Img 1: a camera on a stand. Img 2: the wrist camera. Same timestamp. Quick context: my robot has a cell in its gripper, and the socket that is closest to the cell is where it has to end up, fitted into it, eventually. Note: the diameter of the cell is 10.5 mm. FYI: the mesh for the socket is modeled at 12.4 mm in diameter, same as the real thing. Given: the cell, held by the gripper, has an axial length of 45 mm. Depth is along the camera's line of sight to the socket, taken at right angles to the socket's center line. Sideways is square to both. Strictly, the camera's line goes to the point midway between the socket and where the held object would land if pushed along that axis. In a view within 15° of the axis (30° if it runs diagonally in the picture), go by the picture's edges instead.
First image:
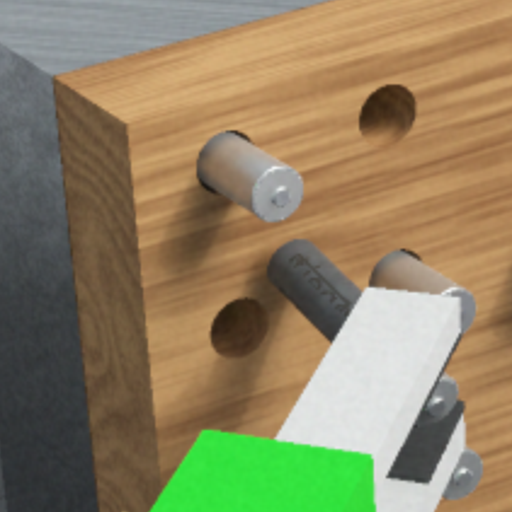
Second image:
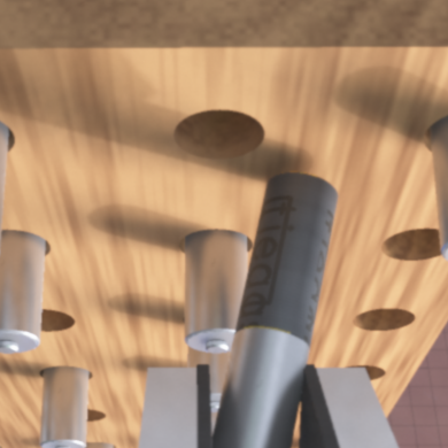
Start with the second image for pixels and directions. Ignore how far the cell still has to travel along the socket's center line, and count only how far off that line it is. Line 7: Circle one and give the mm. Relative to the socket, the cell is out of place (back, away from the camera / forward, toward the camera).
Back, away from the camera, 11 mm
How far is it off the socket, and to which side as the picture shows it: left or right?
11 mm to the right
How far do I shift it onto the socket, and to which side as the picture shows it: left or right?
11 mm to the left
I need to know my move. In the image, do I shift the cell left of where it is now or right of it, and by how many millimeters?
Left of it, 11 mm
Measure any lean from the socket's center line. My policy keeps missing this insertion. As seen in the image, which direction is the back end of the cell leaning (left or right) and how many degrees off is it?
Left, 12 degrees
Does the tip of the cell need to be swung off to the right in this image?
No.
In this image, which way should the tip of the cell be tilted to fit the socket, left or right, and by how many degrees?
Left, 12 degrees
